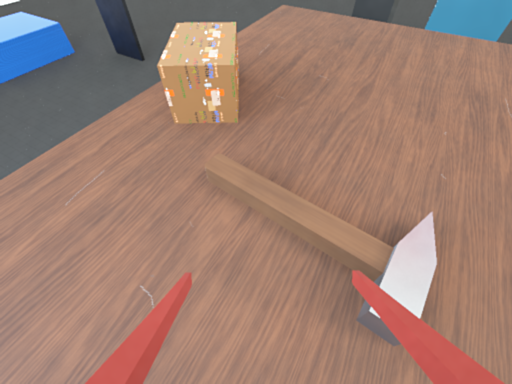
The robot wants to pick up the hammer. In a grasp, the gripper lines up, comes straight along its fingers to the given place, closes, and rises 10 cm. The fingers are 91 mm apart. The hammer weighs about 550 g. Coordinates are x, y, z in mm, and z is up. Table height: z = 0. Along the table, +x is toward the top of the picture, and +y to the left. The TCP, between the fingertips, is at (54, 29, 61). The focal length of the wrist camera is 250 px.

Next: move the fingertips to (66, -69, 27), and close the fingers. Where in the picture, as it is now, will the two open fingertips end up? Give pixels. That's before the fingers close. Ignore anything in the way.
(344, 279) and (473, 277)

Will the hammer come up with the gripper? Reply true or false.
false
